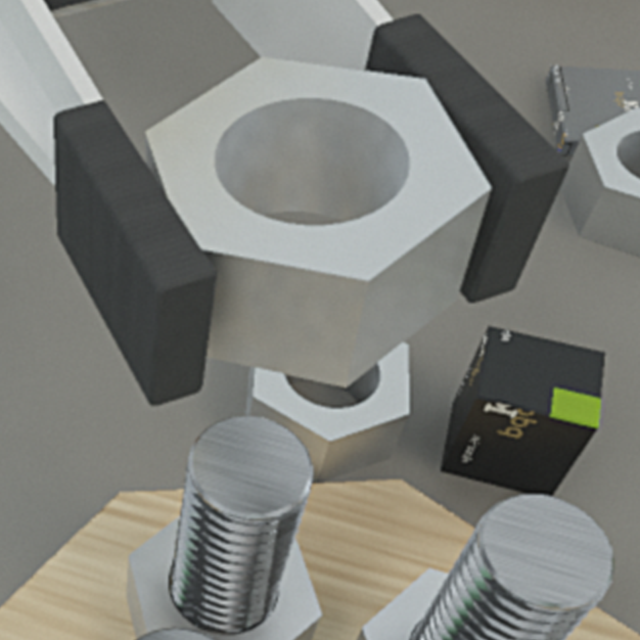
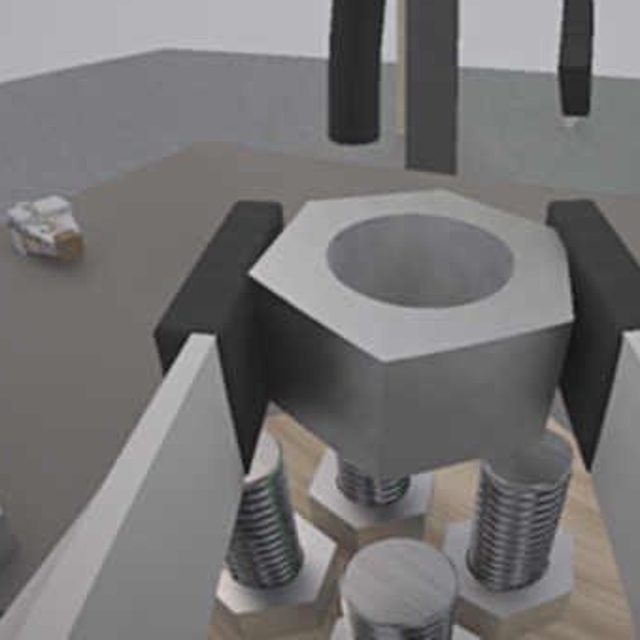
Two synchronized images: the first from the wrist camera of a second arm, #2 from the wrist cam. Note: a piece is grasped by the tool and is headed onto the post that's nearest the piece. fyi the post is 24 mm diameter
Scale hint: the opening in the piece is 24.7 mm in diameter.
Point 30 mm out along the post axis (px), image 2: (399, 492)
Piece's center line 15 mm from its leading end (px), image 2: (418, 289)
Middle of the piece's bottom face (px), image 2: (412, 371)
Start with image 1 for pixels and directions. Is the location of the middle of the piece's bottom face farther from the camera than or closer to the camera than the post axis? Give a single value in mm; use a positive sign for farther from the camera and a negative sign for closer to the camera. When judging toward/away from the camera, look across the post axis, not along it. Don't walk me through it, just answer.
-3.4
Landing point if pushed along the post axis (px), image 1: (248, 478)
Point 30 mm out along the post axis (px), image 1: (273, 363)
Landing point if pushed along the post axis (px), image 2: (409, 568)
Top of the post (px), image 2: (399, 579)
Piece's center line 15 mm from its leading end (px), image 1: (306, 190)
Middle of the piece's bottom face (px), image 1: (295, 270)
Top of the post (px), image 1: (250, 463)
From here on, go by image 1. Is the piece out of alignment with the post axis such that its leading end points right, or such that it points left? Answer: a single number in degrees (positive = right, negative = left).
+3.7
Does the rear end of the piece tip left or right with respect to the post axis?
Left
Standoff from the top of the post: 55.5 mm
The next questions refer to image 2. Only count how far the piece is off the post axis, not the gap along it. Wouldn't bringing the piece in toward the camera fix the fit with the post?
Yes
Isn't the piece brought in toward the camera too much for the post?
No
